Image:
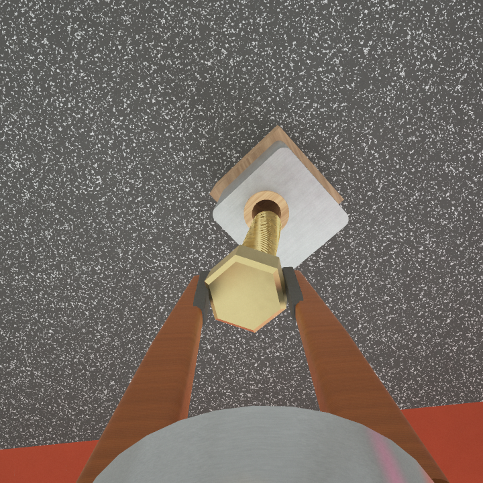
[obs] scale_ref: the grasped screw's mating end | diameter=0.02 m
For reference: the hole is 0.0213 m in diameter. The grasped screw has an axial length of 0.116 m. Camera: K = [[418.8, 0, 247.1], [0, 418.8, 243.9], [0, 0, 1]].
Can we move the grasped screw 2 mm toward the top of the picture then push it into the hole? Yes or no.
No. Tilt the grasped screw's tail end 5 degrees to the right, pivoting on its tip. Then make that move, and guide it straight in.

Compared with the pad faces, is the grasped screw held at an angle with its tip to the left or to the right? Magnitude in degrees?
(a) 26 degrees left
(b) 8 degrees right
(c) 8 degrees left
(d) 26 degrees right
b

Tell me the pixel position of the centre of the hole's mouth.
[266, 213]

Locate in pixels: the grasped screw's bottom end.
[267, 224]

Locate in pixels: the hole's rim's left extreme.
[251, 213]

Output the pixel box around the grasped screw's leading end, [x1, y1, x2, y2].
[253, 211, 280, 237]

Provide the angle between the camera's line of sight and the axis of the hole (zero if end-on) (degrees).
13

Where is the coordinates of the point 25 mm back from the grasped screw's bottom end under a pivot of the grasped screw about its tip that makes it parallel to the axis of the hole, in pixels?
[267, 234]

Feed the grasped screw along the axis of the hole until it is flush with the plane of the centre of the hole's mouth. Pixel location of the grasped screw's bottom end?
[266, 216]
